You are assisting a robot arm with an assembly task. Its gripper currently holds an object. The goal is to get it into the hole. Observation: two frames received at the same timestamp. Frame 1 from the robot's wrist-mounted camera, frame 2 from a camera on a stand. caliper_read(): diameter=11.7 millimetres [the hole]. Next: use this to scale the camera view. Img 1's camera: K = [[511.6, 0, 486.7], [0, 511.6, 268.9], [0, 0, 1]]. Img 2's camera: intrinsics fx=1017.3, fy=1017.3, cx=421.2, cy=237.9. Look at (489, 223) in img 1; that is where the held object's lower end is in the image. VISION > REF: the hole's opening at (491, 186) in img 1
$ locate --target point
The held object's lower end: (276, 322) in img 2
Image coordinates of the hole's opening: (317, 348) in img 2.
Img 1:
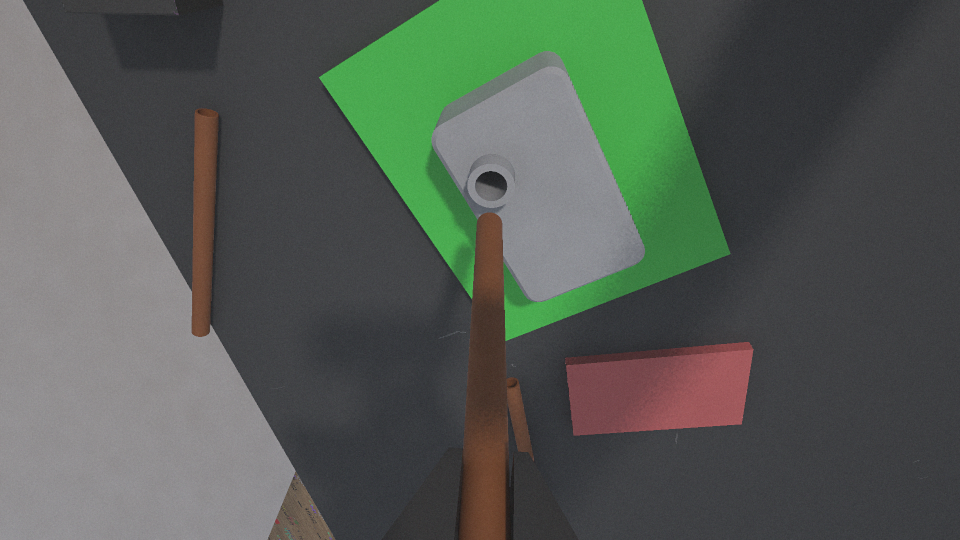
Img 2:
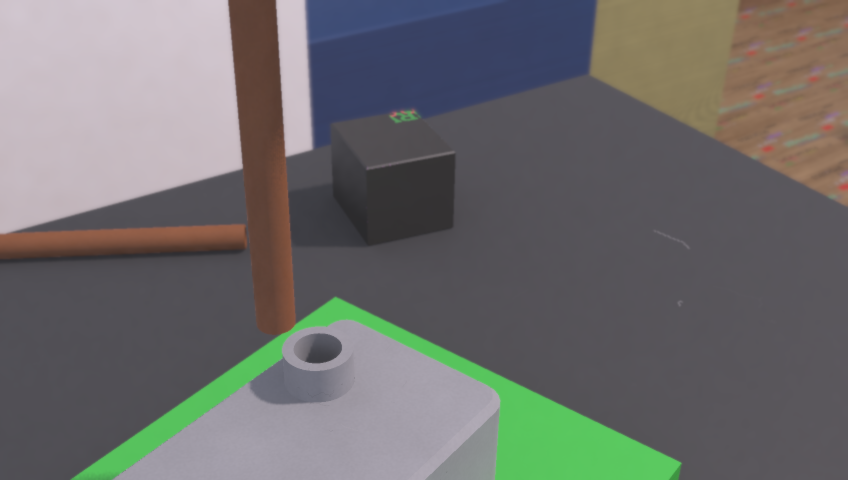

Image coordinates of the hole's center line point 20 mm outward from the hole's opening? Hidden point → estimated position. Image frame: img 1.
(488, 211)
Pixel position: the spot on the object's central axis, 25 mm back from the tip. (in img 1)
(488, 261)
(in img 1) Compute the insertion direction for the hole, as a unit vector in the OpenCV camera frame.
[0.05, -0.54, 0.84]
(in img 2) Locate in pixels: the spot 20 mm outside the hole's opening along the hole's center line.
(314, 279)
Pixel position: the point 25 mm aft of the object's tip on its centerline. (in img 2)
(269, 233)
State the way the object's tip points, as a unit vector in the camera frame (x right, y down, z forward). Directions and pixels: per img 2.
[-0.02, 0.83, 0.56]
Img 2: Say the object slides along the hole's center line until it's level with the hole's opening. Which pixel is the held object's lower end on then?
(279, 357)
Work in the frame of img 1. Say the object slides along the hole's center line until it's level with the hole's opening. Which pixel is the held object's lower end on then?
(490, 210)
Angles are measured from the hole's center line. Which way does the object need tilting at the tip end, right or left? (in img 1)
Right
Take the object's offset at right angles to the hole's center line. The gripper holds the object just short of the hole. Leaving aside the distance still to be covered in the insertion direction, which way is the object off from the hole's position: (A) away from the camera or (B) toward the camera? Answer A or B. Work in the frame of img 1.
A
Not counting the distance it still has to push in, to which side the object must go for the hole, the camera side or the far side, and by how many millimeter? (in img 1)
To the camera side, 9.7 mm.
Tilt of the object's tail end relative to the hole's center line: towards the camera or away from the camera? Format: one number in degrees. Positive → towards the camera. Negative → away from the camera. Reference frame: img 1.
0.0
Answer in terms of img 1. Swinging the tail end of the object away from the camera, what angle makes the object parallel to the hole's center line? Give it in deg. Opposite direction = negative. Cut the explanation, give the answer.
0.0
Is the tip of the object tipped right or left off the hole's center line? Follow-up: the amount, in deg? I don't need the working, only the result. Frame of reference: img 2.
0.3° left
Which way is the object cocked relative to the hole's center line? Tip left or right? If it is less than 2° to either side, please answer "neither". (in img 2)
neither
